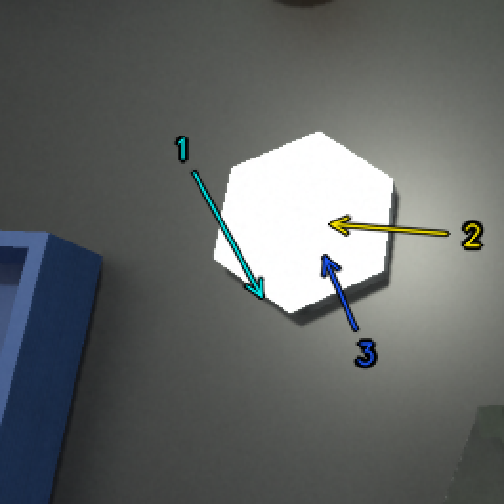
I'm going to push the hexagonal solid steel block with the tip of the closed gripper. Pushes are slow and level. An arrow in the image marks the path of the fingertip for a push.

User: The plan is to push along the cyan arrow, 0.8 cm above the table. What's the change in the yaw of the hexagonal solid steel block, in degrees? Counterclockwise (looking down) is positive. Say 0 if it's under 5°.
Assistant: 30
